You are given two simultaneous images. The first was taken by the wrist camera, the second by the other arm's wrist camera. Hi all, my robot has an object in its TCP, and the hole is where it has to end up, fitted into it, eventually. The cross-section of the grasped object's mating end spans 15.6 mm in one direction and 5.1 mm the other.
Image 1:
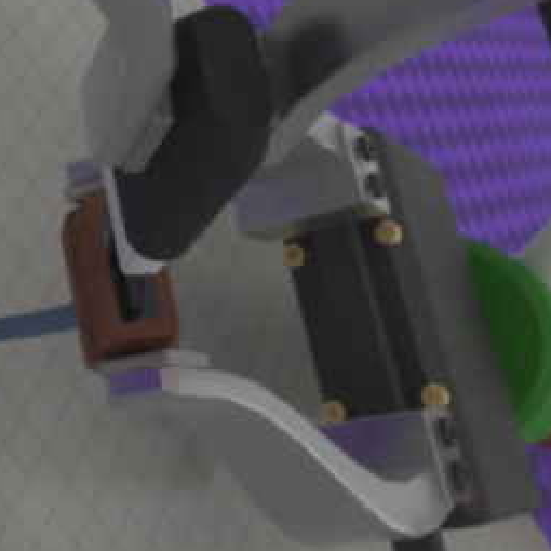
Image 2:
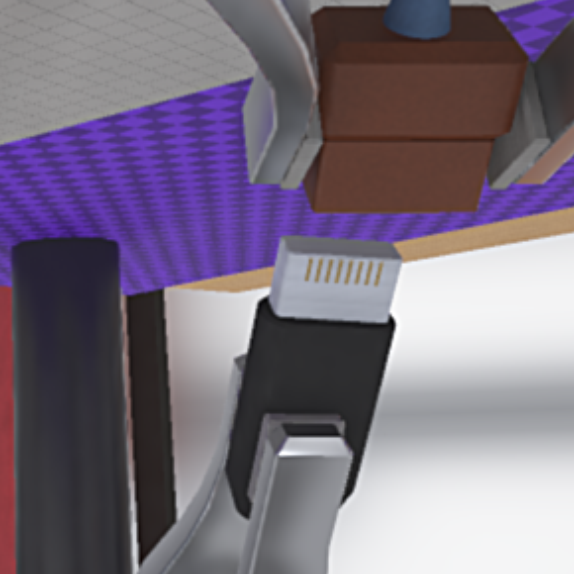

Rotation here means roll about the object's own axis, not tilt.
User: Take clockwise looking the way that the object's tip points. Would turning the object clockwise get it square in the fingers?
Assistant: yes

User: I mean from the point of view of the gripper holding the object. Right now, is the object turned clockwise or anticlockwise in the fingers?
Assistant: anticlockwise

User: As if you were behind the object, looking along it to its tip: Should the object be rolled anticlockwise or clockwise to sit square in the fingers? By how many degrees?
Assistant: clockwise, 3°

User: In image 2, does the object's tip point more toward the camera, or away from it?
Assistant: toward
